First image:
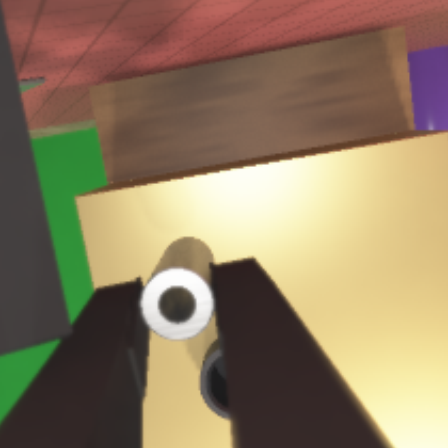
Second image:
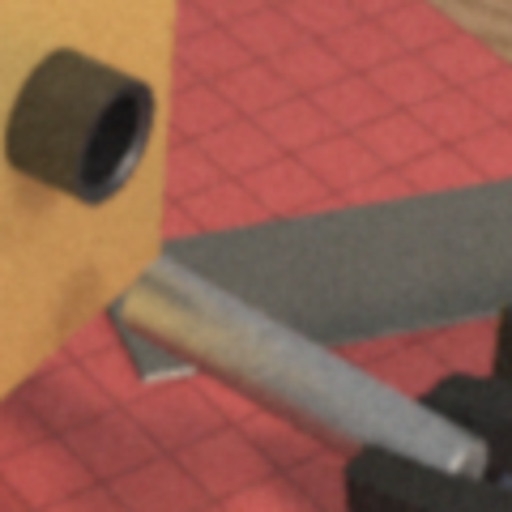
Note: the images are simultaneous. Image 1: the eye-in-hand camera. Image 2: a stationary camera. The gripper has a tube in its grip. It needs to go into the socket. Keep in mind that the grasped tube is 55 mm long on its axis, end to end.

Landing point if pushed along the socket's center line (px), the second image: [133, 287]
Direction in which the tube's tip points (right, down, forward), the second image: [-0.75, -0.40, 0.53]
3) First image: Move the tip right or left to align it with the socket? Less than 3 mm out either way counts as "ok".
Right
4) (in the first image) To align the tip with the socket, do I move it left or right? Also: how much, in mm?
Right, 12 mm
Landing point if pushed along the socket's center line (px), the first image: [189, 261]
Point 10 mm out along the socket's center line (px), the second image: [174, 170]
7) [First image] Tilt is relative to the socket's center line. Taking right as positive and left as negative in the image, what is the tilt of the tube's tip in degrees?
-3°
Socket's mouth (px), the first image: [239, 383]
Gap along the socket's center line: 2 mm
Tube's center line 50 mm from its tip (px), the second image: [431, 460]
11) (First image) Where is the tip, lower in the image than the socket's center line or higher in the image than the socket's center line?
Higher
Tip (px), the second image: [147, 293]
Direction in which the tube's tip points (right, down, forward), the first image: [0.03, -0.21, 0.98]
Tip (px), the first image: [188, 262]
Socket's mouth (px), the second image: [115, 143]
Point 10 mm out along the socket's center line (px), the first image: [238, 396]
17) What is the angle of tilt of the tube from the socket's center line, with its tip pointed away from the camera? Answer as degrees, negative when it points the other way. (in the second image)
1
